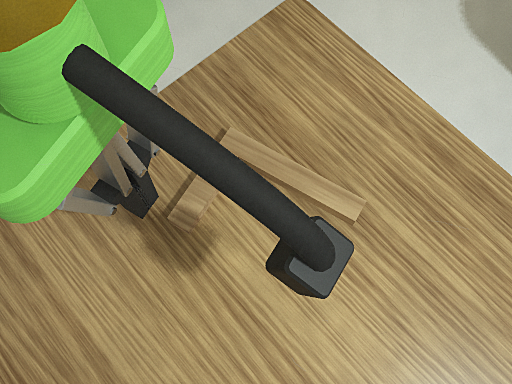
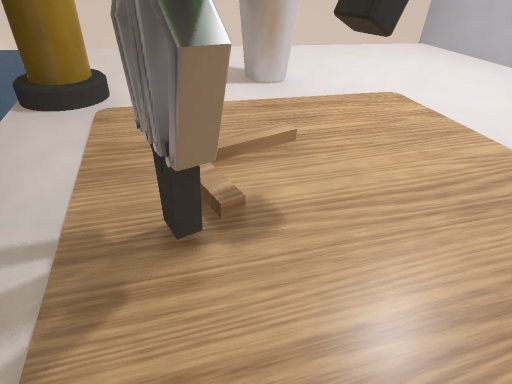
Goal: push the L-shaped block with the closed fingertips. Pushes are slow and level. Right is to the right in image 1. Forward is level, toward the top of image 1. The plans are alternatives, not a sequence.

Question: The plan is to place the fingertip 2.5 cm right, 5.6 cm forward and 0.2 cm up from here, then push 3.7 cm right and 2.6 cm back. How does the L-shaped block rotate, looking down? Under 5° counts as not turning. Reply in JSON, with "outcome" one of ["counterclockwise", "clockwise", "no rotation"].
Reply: {"outcome": "no rotation"}

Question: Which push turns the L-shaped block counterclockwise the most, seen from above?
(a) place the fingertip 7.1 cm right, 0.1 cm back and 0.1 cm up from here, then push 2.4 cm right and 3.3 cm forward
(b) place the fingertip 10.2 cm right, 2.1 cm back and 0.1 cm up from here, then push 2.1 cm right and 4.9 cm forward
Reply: (b)

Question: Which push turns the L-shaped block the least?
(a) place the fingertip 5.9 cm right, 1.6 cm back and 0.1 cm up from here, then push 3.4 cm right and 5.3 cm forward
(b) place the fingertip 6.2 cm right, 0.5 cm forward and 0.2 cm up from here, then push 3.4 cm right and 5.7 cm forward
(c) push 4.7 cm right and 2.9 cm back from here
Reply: (a)

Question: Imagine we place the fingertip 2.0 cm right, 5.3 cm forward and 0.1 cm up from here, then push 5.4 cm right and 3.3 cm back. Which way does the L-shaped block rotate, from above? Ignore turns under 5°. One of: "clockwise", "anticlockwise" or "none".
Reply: none

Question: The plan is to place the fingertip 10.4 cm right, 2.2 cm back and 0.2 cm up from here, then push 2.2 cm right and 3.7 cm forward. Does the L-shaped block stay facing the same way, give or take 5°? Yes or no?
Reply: No

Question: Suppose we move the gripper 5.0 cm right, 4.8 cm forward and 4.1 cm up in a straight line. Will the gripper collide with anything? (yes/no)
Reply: no
